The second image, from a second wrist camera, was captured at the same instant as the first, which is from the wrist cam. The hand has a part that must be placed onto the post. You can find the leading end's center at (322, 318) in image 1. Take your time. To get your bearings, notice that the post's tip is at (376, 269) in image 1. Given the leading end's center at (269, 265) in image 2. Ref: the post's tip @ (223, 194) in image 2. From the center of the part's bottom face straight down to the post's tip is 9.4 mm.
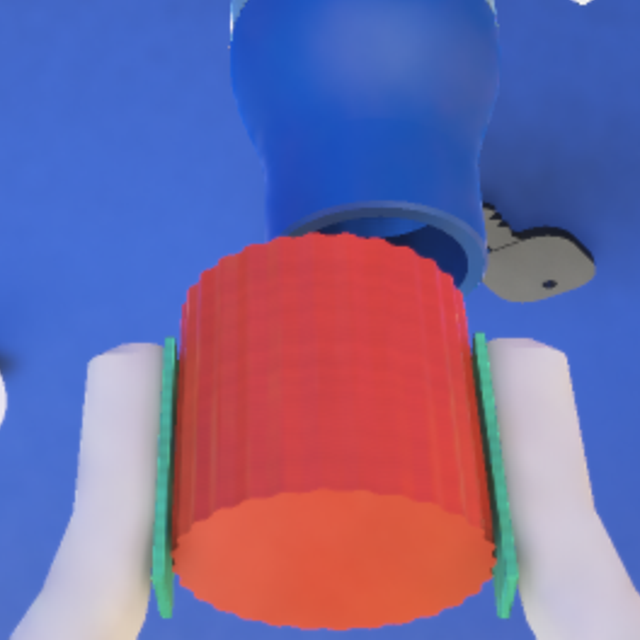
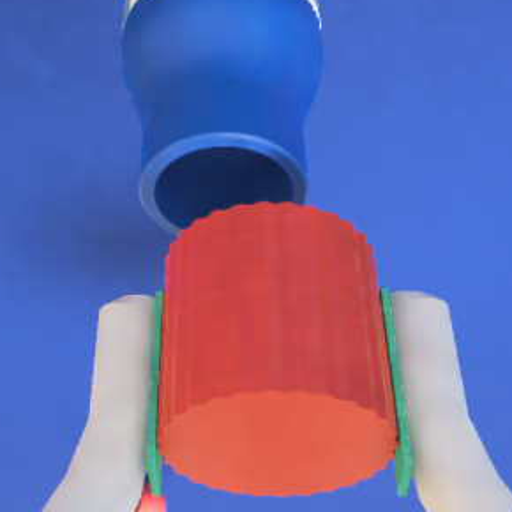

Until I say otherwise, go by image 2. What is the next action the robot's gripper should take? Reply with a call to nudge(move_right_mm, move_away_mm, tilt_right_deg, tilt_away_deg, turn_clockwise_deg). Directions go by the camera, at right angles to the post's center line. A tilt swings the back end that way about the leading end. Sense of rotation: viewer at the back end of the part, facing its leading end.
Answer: nudge(-6.3, -5.0, 1, -3, 0)
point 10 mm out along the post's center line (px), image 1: (380, 347)
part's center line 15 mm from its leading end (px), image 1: (327, 446)
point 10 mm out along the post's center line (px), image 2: (224, 248)
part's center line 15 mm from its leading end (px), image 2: (273, 360)
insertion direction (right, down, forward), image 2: [0.02, -0.68, 0.73]
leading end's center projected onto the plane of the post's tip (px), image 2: (266, 215)
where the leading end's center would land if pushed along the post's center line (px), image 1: (320, 244)
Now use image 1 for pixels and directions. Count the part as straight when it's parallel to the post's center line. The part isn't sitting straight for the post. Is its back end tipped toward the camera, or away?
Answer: Toward
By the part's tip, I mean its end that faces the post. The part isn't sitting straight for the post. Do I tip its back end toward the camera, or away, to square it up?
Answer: Away
